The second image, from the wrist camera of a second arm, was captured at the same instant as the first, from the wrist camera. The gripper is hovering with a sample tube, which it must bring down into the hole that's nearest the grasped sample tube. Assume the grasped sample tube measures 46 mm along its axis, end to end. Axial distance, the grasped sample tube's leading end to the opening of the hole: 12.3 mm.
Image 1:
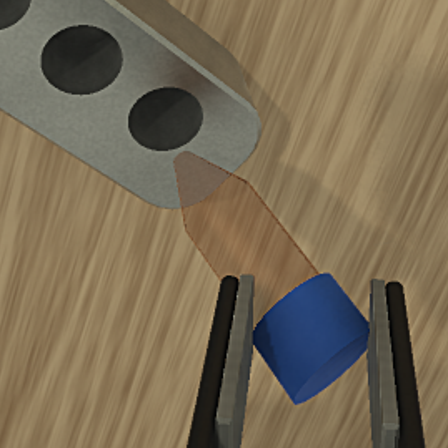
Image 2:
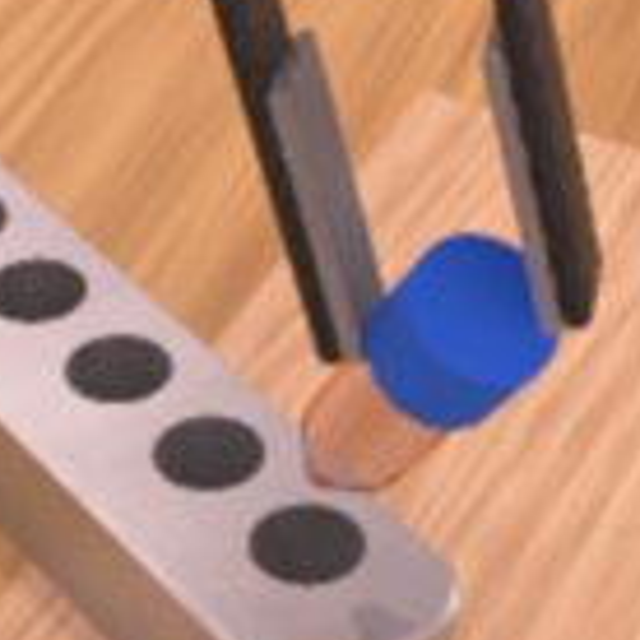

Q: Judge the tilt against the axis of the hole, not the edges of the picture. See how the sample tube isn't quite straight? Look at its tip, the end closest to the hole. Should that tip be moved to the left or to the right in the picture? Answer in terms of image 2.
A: Right
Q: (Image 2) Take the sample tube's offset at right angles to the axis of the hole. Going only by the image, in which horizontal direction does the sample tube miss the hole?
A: Rightward
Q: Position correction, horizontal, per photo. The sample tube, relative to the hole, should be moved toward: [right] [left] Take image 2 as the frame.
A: Left
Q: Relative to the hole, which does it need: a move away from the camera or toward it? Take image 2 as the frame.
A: away
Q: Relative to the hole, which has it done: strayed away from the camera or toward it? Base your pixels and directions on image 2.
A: toward
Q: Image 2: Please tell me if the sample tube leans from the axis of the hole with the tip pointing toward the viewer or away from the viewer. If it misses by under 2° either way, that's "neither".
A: away
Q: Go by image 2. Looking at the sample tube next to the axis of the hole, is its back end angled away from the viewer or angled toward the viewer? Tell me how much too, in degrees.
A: toward, 26°
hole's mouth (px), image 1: (165, 119)
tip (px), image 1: (181, 157)
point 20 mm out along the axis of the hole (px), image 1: (177, 179)
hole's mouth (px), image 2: (306, 543)
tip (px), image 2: (318, 474)
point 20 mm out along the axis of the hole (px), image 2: (306, 418)
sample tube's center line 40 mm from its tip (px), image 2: (459, 335)
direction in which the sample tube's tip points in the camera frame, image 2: [-0.37, 0.25, 0.89]
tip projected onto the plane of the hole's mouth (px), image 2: (318, 549)
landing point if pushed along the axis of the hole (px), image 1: (174, 122)
